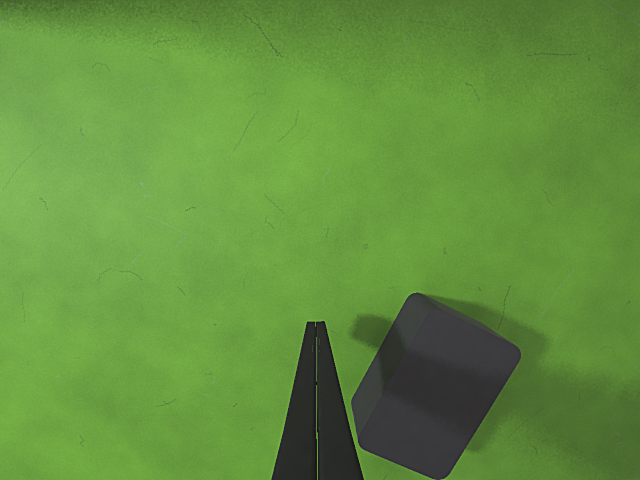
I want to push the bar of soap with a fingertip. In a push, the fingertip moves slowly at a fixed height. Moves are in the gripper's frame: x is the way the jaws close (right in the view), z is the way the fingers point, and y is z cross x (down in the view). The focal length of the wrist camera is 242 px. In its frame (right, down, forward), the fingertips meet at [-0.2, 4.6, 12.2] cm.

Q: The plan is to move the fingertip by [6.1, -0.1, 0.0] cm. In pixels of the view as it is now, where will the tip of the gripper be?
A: [435, 327]

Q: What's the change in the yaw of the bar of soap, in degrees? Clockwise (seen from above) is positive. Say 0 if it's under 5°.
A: 22

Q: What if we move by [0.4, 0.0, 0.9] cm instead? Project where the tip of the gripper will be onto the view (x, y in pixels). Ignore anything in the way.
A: [322, 318]

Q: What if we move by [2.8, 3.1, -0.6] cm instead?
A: [368, 385]

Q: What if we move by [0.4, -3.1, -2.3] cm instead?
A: [326, 310]

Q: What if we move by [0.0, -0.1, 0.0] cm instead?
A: [315, 329]
